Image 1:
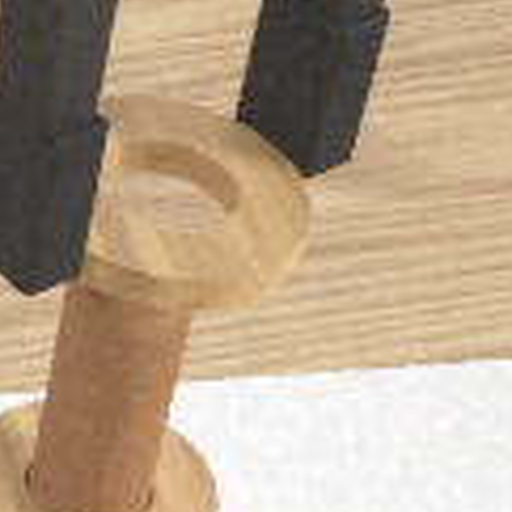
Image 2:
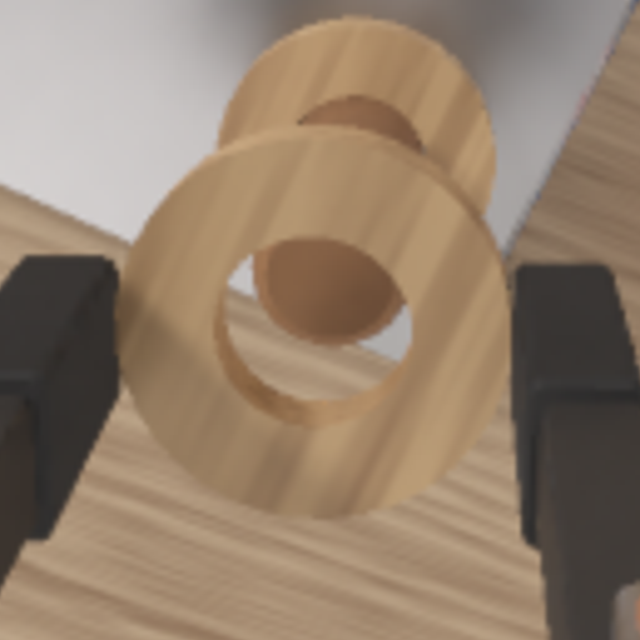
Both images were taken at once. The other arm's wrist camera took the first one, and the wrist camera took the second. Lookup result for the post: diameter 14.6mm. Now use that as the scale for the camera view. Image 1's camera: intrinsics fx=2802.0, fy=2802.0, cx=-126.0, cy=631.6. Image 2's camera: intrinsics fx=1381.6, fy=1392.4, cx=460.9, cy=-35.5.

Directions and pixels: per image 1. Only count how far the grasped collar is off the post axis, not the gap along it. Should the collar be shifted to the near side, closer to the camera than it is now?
No
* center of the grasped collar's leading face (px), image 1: (159, 217)
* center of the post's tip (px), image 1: (133, 284)
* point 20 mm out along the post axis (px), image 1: (164, 139)
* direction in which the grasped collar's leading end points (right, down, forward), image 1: [-0.14, 0.67, 0.72]
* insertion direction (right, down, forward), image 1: [-0.10, 0.68, 0.73]
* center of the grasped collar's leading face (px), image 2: (320, 310)
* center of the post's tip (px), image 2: (331, 277)
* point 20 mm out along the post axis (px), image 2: (307, 386)
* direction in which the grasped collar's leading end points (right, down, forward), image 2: [0.03, -0.15, 0.99]
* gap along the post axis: 10.7 mm
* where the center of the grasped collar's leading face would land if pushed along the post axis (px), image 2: (331, 258)
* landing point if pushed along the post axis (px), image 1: (142, 293)
